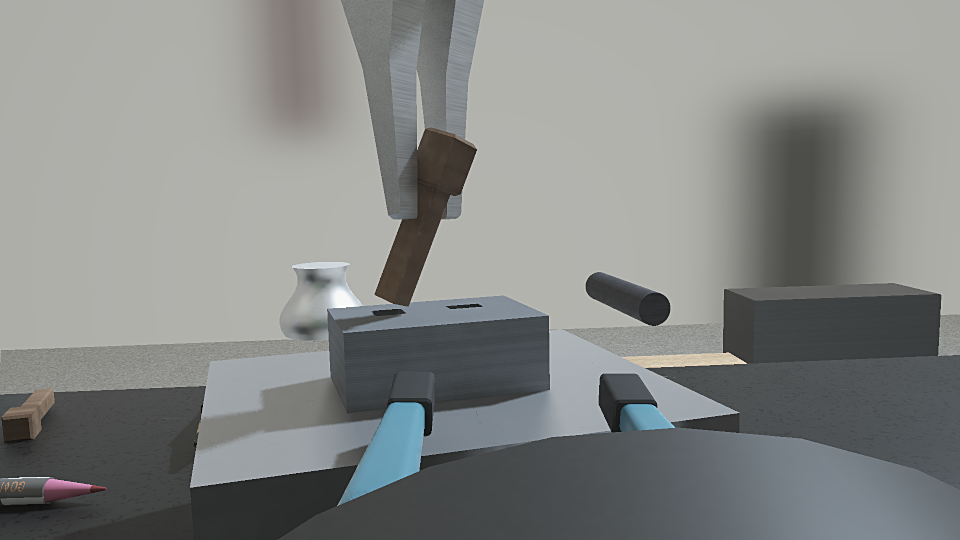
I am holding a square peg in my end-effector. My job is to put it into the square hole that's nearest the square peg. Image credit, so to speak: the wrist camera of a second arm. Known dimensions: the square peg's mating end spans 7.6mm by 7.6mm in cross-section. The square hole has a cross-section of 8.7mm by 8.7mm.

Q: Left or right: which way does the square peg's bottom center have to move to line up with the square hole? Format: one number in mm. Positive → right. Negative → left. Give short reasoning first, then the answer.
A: Bottom at (391, 300), square hole at (388, 312)
Gap along the axis ≈ 4.0 mm
Pushed straight in, it lands at (392, 315)
Its miss has a component of 3.5 px right
Scale that way ≈ 3.66 px/mm
Offset = 3.5 / 3.66 = 1.0 mm
Answer: -1.0
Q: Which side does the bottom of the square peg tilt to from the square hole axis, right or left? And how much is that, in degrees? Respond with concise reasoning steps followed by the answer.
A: Bottom at (391, 300)
30 mm back along its center line: (430, 196)
If it were straight, that would be at (387, 189)
The difference has a component of 42.6 px right
At about 3.74 px/mm, that's 42.6 / 3.74 = 11.4 mm
Its upper end leans asin(11.4 / 30) = 22° that way, so its bottom points left
Answer: 22° left
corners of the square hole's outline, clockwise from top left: (370, 310), (400, 308), (407, 313), (375, 316)
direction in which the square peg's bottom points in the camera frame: [-0.35, 0.93, 0.05]
